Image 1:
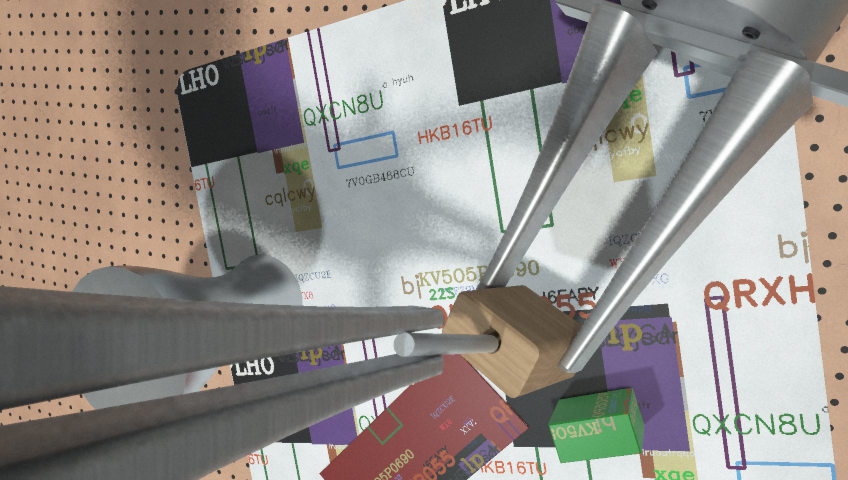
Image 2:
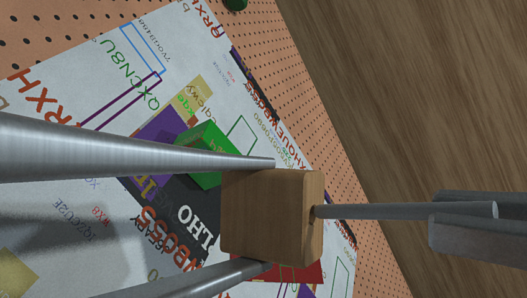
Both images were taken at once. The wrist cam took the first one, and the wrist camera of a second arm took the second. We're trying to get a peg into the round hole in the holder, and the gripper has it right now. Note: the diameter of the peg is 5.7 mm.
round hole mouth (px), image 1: (490, 340)
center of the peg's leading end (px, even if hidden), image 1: (492, 343)
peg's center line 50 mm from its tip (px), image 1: (424, 344)
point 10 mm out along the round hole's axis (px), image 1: (472, 344)
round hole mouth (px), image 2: (313, 215)
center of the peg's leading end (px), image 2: (315, 211)
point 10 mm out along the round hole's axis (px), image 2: (338, 218)
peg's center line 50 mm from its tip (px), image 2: (453, 211)
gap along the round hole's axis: 0.8 mm
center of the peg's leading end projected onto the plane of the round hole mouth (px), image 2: (313, 211)
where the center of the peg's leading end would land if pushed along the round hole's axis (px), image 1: (494, 343)
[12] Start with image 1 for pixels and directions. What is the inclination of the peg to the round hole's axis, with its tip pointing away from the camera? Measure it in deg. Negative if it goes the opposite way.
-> 16.4
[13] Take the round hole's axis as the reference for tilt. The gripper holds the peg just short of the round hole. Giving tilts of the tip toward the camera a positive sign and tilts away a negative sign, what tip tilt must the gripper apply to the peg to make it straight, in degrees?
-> +16.4°
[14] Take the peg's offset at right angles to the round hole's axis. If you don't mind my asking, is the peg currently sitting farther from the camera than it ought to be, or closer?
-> closer
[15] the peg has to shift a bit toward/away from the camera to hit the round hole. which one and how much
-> away, 1.2 mm
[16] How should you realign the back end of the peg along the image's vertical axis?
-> Tilt it down
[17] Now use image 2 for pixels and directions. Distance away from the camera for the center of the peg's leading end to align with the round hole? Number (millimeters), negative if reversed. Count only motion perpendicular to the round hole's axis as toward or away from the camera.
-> 0.4
